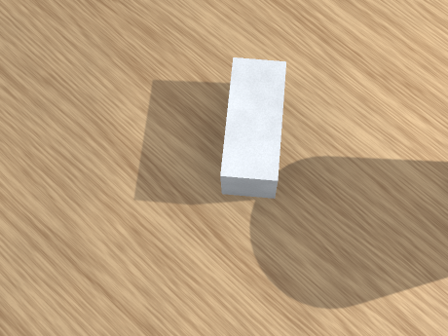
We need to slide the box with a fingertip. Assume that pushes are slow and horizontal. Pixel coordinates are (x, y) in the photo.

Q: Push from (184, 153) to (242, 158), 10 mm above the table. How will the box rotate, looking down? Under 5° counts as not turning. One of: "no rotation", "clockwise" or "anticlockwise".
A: anticlockwise

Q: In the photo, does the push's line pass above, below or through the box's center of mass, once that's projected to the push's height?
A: Below it

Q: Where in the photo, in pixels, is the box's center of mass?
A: (254, 128)
